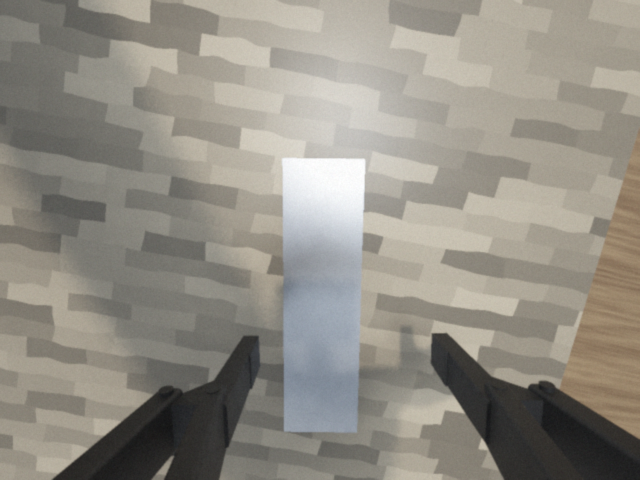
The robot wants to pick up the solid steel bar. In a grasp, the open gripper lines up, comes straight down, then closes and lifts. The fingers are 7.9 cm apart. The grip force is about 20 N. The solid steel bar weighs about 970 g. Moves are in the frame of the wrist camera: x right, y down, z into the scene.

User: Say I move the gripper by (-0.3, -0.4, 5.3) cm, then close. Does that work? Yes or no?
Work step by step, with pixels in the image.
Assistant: Open fingertips: (269, 316) and (397, 314)
Their height above the table: 0.6 cm
Way in: clear.
The fingers overlap it by 1.1 cm from their tips.
Width at the pads: 4.5 cm
Once gripped, the pads press on it head-on.
Weight: about 970 g
Center of mass: (321, 299), 1.1 cm horizontally from the middle of where it's gripped
The pads can hold that.
Answer: Yes
